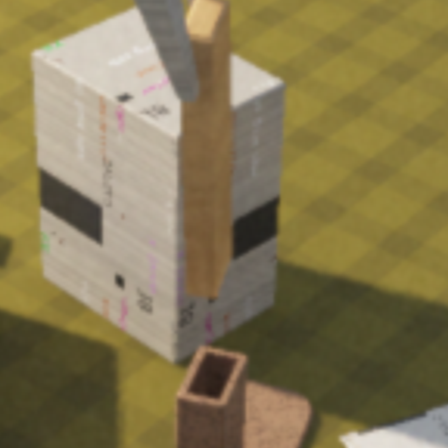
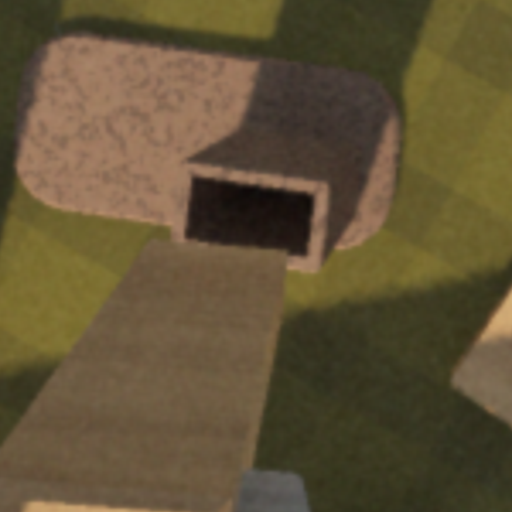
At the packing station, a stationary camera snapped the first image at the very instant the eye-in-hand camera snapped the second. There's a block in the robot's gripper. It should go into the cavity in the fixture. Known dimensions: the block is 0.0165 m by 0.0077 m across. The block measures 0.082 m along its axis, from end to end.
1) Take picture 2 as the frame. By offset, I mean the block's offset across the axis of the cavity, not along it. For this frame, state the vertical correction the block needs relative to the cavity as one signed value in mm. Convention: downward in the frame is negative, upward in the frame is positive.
+1 mm
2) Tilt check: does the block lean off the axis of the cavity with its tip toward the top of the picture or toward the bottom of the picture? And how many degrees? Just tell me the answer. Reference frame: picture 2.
Up, 1°
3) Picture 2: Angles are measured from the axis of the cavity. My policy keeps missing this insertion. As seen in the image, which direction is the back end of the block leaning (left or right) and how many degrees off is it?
Right, 6 degrees
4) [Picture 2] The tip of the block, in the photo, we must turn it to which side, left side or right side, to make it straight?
right
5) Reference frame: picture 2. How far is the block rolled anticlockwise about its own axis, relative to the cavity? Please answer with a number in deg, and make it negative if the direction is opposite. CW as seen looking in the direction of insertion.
2
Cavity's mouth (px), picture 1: [212, 375]
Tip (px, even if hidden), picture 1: [209, 277]
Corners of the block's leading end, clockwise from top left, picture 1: [205, 256], [227, 260], [213, 298], [190, 295]
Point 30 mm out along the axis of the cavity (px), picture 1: [215, 287]
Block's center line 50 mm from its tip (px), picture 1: [206, 125]
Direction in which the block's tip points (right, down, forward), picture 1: [-0.08, 0.68, 0.73]
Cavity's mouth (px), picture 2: [249, 216]
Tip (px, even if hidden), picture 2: [217, 274]
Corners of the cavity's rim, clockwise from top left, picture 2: [191, 174], [316, 193], [307, 258], [183, 239]
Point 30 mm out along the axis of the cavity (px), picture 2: [204, 256]
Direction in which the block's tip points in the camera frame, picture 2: [-0.01, -0.07, 1.00]
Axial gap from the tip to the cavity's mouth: 35 mm
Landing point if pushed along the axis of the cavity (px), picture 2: [267, 224]
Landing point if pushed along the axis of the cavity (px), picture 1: [206, 381]
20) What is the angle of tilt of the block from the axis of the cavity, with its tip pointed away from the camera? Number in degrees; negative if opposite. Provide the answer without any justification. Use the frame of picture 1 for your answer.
6
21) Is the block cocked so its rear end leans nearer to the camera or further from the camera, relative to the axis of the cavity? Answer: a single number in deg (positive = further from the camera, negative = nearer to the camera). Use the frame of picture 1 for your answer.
-6
